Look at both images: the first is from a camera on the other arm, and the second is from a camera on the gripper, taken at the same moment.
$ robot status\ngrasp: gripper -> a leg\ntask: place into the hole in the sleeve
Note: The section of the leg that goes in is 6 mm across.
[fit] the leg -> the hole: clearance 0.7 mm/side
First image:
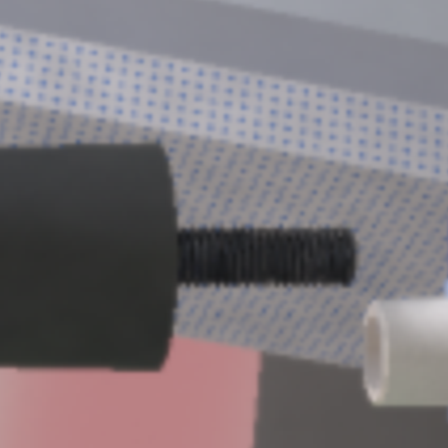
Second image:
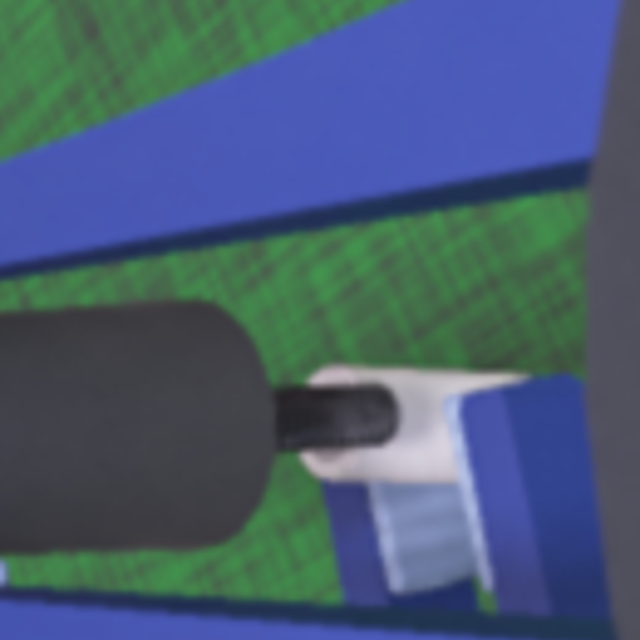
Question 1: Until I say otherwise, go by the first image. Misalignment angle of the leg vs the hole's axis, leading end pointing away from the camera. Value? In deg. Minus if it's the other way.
5
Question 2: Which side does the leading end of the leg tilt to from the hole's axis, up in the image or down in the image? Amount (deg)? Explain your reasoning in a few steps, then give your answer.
Leading end at (349, 256)
30 mm back along its center line: (39, 257)
If it were straight, that would be at (37, 262)
The difference has a component of 4.6 px up in the image
At about 10.58 px/mm, that's 4.6 / 10.58 = 0.4 mm
Its back end leans asin(0.4 / 30) = 1° that way, so its leading end points down in the image
Answer: Down, 1 degree
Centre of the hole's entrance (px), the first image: (372, 353)
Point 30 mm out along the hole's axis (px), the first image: (61, 360)
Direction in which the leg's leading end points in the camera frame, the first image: [0.99, -0.01, 0.15]
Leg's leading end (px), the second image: (379, 414)
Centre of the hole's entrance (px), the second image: (328, 422)
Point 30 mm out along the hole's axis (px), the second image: (35, 409)
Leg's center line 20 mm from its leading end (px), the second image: (180, 424)
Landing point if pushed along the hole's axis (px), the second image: (399, 415)
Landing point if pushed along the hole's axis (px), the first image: (370, 256)
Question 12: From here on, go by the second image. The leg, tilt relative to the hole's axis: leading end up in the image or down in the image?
Up
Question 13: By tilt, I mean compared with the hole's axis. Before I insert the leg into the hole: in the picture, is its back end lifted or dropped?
Dropped
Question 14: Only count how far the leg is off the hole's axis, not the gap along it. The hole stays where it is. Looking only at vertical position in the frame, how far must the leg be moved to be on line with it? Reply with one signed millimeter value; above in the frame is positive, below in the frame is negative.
-0.9 mm
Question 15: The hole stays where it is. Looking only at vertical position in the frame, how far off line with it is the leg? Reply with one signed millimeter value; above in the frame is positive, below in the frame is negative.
+0.9 mm
